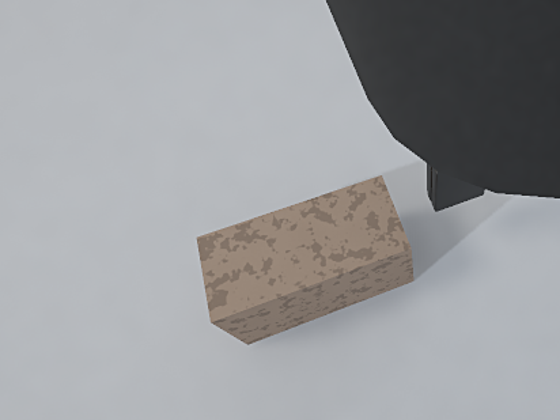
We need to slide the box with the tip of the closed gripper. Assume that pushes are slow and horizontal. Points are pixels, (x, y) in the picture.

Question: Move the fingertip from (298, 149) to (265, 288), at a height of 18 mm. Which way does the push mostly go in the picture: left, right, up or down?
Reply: down

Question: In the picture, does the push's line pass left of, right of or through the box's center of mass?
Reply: Left of it

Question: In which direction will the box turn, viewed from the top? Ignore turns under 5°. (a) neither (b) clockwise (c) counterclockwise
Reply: c
